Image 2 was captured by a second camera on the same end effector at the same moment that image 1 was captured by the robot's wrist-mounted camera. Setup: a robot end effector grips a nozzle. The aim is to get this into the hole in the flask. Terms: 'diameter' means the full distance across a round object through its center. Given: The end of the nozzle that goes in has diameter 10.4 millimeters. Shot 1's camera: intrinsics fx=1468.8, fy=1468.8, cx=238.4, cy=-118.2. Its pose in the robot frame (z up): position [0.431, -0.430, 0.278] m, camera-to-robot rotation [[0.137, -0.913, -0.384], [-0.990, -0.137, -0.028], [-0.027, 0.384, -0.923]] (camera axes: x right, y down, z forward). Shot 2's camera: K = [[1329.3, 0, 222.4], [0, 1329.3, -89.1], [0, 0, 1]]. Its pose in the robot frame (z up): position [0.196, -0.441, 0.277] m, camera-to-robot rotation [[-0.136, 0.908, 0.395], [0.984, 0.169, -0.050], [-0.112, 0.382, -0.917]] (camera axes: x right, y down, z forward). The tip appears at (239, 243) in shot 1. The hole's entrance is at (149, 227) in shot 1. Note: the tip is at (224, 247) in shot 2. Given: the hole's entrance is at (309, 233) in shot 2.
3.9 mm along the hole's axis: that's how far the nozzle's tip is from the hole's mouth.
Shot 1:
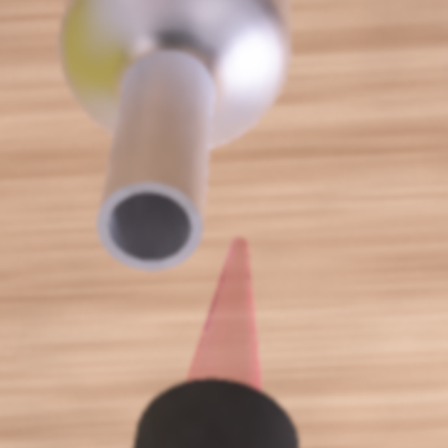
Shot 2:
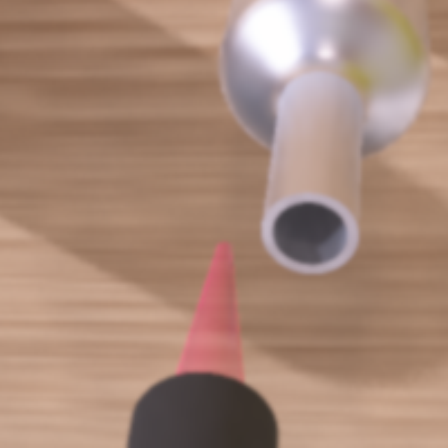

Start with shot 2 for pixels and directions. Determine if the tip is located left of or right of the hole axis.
Left
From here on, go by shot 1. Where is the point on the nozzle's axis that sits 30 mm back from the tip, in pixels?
(221, 408)
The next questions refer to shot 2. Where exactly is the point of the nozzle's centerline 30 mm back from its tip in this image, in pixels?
(207, 398)
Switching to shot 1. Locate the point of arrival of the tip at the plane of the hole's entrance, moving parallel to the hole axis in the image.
(240, 225)
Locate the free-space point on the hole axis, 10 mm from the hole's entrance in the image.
(143, 274)
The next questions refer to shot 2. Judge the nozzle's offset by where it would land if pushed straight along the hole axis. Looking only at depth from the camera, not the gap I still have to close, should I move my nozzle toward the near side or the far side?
Toward the near side.
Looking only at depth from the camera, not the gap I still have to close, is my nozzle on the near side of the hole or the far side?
It's on the far side.
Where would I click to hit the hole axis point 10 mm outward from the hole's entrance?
(306, 277)
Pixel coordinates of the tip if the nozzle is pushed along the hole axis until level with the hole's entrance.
(227, 231)
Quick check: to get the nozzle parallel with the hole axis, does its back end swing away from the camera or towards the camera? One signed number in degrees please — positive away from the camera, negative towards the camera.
0
